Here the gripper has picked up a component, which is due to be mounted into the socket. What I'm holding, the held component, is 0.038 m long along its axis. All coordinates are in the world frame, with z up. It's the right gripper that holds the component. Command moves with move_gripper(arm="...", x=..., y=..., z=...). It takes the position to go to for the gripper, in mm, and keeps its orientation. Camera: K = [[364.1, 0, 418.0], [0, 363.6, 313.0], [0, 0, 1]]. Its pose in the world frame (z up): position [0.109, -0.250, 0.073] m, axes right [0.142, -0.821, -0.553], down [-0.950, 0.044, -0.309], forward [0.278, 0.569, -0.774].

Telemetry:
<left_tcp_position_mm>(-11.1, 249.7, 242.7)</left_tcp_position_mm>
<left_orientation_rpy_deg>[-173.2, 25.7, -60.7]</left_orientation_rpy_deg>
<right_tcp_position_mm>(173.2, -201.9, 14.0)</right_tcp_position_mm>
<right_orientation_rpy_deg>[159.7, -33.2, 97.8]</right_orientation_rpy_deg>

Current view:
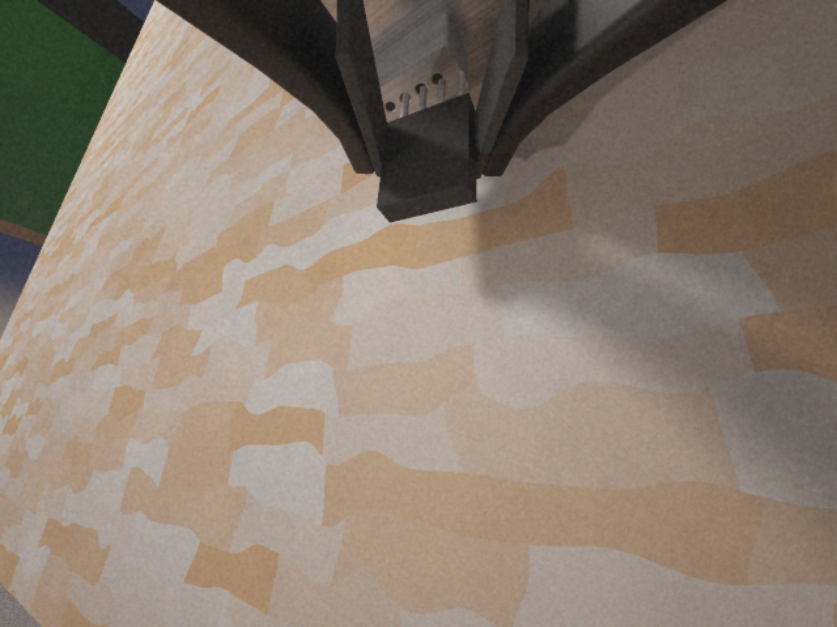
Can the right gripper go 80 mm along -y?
move_gripper(arm="right", x=173.2, y=-281.9, z=14.0)
